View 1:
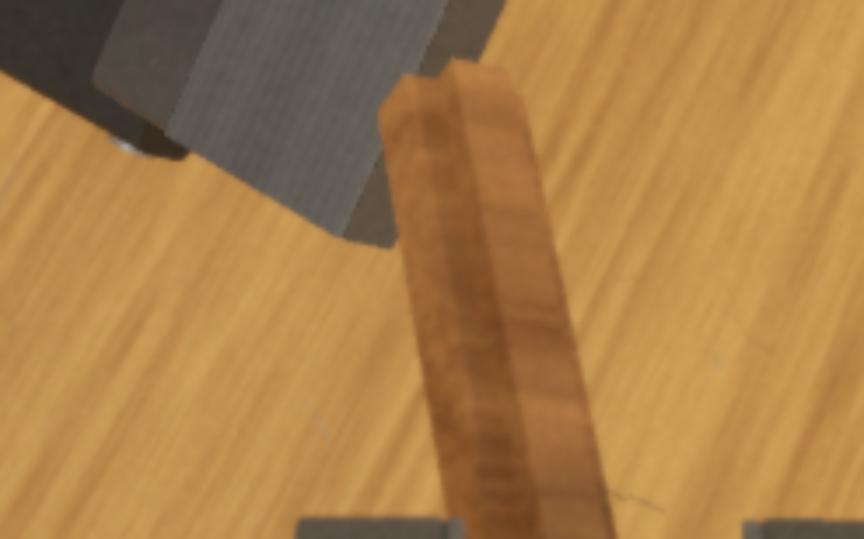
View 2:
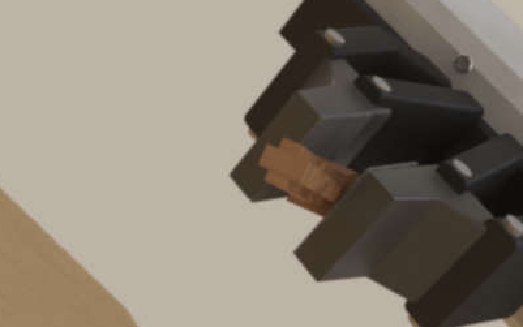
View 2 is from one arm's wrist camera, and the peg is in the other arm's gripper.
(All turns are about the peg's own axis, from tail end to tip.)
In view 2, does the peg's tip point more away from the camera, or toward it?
Toward
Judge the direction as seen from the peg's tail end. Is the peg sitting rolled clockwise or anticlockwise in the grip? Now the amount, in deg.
Clockwise, 25°
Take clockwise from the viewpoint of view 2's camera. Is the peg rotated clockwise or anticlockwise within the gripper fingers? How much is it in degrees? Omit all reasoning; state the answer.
Anticlockwise, 25°
